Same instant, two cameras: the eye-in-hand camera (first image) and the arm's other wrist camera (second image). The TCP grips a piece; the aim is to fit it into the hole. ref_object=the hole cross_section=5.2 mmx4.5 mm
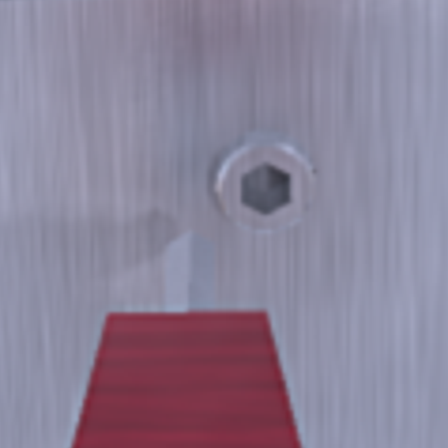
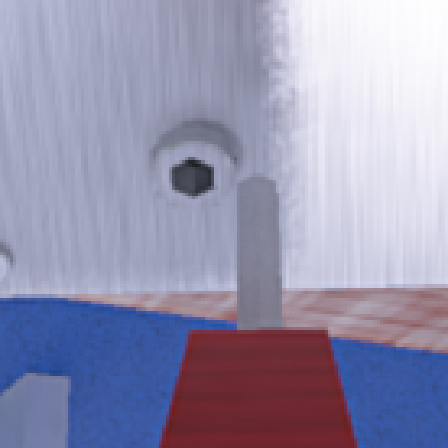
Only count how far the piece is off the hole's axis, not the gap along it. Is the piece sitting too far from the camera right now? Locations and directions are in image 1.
Yes

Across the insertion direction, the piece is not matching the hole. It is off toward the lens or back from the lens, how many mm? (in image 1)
Back from the lens, 3.1 mm.
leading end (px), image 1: (191, 255)
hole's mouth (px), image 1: (266, 189)
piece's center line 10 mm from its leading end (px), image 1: (190, 299)
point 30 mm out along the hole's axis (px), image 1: (279, 342)
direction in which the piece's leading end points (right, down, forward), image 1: [0.01, -0.19, 0.98]
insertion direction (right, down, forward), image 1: [0.00, -0.25, 0.97]
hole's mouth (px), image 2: (192, 178)
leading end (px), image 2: (257, 190)
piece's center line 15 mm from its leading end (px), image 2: (260, 295)
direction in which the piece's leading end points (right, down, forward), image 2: [-0.02, -0.53, 0.85]
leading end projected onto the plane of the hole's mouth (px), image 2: (257, 150)
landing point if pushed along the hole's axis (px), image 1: (192, 223)

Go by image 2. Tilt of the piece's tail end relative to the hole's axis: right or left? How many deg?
right, 1°

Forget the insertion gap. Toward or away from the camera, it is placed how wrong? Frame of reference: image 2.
Too much toward the camera
